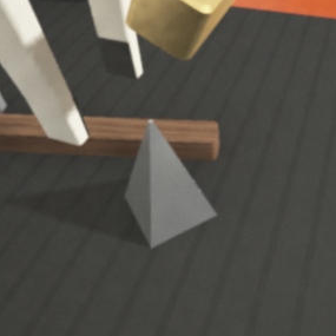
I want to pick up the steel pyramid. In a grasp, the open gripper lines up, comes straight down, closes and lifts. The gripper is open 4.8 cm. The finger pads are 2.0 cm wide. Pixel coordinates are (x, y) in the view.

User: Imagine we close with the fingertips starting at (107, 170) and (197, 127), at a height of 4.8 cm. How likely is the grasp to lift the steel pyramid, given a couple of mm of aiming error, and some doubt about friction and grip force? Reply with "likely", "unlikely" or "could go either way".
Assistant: likely
